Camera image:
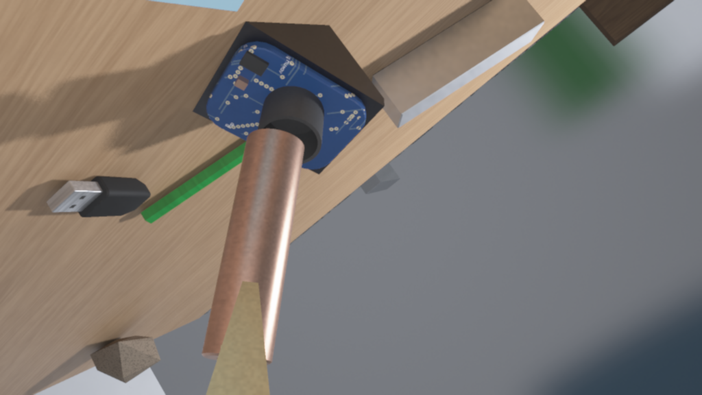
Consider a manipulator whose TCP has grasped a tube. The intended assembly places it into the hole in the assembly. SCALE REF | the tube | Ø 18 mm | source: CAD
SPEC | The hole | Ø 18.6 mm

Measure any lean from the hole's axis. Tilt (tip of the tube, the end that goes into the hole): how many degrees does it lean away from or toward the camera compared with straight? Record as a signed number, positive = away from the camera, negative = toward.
-18°

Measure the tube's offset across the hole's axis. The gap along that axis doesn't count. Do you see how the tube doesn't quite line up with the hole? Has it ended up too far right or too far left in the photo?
It's ended up too far left.

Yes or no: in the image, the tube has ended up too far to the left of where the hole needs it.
Yes

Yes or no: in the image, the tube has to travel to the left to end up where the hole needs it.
No

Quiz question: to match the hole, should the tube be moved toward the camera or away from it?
Away from it
